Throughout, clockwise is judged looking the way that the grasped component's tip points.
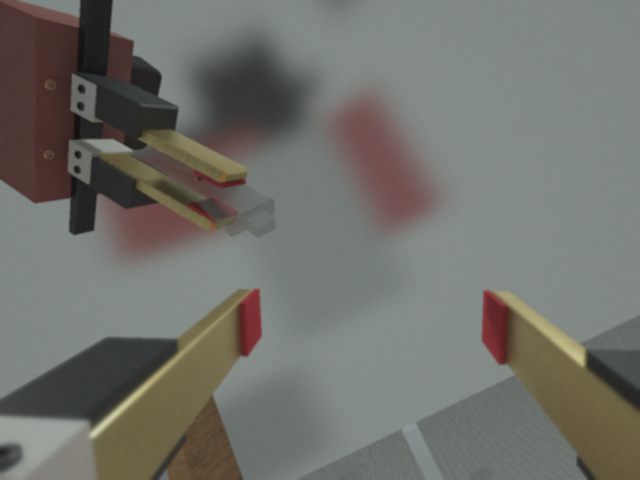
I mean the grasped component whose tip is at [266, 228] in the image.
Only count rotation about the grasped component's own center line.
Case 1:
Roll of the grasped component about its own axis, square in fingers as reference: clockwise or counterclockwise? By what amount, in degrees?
Clockwise, 22°
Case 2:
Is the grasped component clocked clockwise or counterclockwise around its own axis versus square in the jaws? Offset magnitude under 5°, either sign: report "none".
Clockwise
